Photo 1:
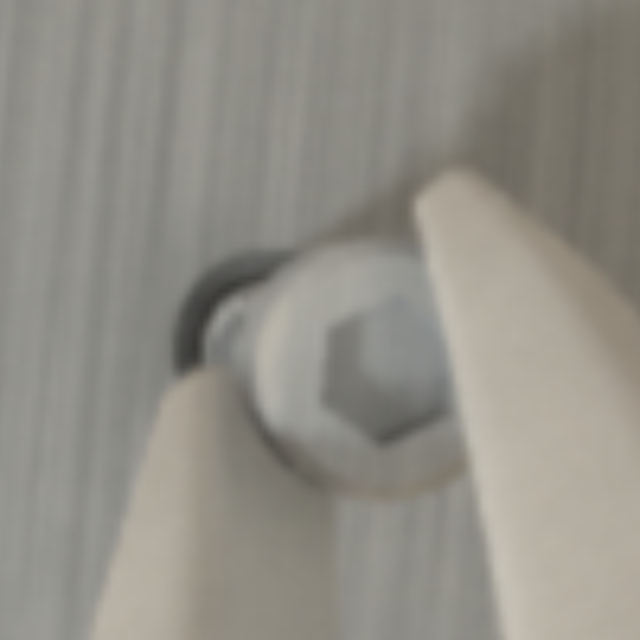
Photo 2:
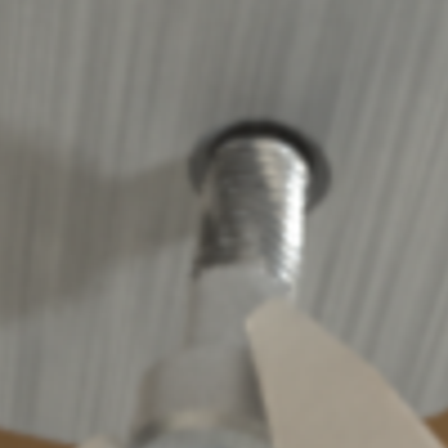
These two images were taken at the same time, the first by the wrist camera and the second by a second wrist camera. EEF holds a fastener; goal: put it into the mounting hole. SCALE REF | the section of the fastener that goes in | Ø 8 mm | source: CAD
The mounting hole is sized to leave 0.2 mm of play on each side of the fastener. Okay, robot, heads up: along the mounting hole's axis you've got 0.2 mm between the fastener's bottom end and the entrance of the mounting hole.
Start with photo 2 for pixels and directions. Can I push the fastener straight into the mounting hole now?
Yes. It's lined up and straight, so guide it straight in.

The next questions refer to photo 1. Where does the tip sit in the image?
(271, 348)

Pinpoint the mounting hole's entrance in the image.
(269, 347)

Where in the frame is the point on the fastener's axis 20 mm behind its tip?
(343, 362)

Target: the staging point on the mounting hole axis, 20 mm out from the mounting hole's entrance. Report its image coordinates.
(341, 359)

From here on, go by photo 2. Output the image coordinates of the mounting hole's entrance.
(259, 172)

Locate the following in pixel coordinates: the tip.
(258, 173)

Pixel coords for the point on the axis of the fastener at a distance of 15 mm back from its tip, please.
(238, 313)

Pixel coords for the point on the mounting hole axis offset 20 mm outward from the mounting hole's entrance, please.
(232, 364)

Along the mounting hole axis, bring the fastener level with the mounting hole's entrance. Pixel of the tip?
(258, 171)

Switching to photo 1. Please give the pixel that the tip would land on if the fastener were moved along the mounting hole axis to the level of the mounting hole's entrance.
(270, 348)

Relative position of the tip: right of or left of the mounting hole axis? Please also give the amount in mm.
0.1 mm right
